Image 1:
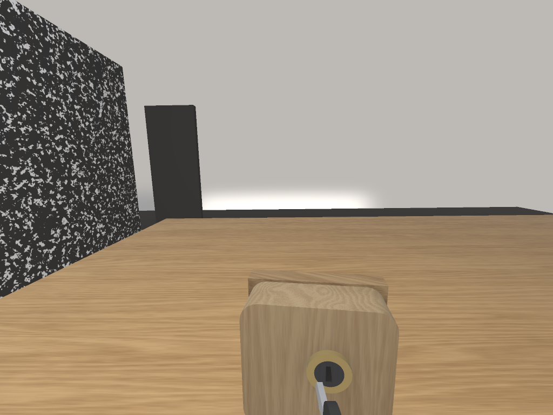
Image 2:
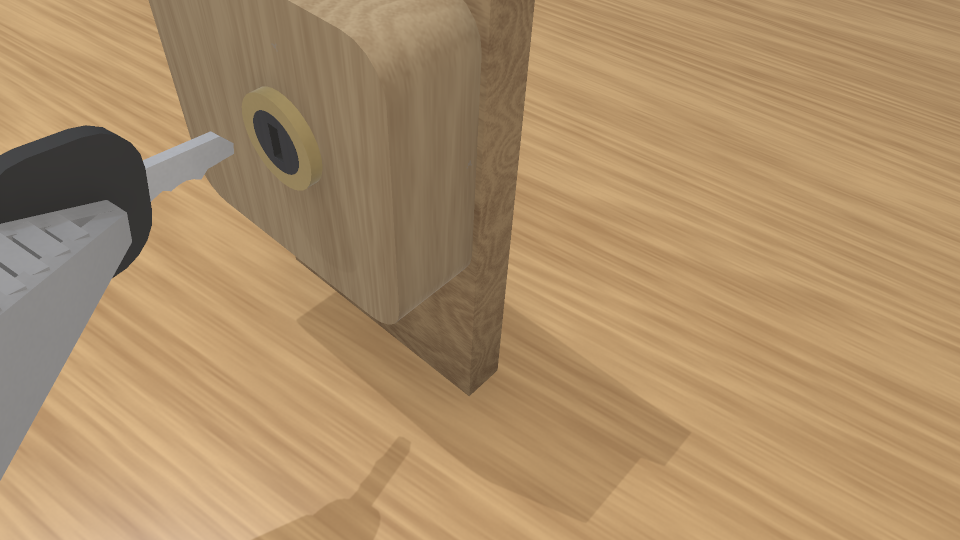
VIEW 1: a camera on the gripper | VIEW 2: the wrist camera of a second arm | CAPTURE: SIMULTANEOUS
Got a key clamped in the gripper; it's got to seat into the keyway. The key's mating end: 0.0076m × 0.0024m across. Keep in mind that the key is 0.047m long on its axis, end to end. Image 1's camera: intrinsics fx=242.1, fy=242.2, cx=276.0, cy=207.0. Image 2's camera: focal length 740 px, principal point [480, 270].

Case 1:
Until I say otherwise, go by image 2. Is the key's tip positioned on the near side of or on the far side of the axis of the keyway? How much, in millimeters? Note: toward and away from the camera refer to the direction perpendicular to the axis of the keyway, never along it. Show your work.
Image 2: tip at [229, 146], keyway at [275, 143]
Image 1: tip at [318, 385], keyway at [329, 374]
Let g be the gap along the axis, d the offset away from image 2's camera, and s the offset downward in image 2
s ≈ -3.6 mm
In image 2 it looks 7.8 mm out along the axis: 0.91 g + 0.41 d + 0.01 s = 7.8
In image 1 it looks -5.0 mm across the axis (right is positive): -0.82 d + 0.57 s = -5.0
Solving: g = 7.0 mm, d = 3.6 mm
Answer: far side, 3.6 mm
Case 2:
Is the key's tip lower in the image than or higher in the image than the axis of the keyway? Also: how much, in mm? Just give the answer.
higher, 3.6 mm
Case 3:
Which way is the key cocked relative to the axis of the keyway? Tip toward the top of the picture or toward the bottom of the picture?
down
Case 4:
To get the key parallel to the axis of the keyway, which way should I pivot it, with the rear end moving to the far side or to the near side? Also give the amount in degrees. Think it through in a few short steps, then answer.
If it were straight, the key would be seen about 69° from end-on
It's seen about 56° from end-on
Its rear end leans 69 - 56 = 13° to the near side, so its tip points to the far side
Answer: far side, 13°
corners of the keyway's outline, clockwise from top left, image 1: [326, 366], [332, 366], [332, 382], [325, 381]
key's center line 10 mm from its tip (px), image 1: [322, 404]
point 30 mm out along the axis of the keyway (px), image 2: [133, 220]
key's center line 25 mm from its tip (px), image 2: [113, 198]
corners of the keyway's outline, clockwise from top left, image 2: [267, 122], [277, 129], [283, 163], [274, 156]
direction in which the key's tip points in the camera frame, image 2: [0.54, -0.47, 0.70]
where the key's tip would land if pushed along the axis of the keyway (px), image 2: [259, 130]
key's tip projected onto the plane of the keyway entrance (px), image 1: [317, 372]
